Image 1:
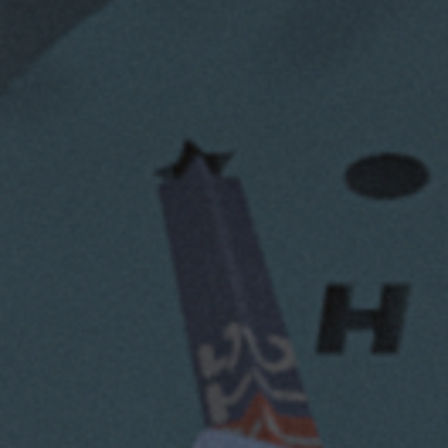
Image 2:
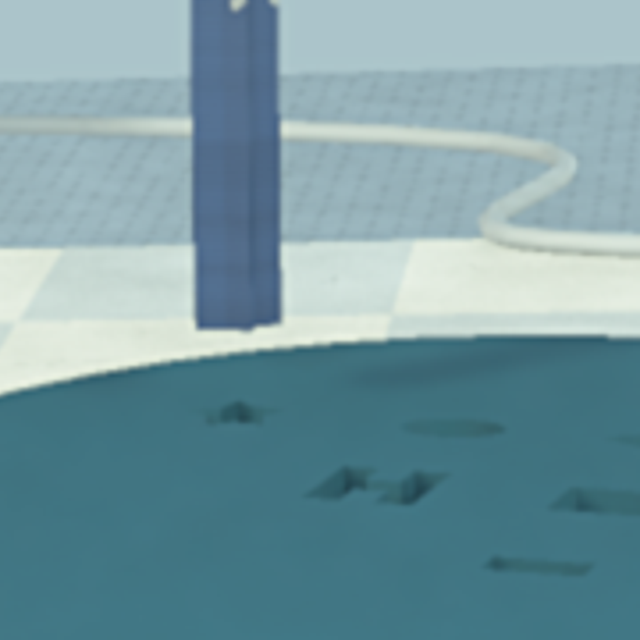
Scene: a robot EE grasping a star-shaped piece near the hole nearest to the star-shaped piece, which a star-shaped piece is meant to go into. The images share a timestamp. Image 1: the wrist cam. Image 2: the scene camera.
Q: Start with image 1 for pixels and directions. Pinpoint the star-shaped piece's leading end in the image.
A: (198, 193)
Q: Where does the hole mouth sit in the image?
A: (196, 173)
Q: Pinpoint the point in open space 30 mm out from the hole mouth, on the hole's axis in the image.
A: (228, 334)
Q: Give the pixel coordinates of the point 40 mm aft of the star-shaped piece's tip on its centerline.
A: (250, 403)
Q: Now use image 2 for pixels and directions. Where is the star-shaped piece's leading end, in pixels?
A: (233, 325)
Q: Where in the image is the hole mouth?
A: (235, 414)
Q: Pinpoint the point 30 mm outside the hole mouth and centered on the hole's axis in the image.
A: (221, 123)
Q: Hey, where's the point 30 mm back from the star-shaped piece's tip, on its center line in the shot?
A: (230, 30)
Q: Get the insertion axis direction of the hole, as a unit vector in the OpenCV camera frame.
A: [0.07, 0.97, 0.22]
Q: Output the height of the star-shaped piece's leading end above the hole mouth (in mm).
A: 8.5 mm
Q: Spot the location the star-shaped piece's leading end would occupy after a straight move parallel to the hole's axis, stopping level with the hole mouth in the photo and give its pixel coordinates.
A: (237, 406)
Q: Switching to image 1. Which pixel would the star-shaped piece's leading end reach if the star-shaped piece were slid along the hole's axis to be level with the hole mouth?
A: (190, 153)
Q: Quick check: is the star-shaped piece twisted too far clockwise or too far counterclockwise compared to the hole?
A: clockwise
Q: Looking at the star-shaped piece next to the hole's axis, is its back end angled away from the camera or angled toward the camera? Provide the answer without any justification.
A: toward
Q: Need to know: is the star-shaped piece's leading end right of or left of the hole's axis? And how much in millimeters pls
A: left, 0.2 mm
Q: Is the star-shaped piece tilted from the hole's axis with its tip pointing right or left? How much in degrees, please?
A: left, 1°
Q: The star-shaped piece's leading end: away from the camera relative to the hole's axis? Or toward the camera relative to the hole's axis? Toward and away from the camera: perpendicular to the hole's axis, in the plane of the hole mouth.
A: toward
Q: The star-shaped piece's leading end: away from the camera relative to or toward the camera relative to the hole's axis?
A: toward
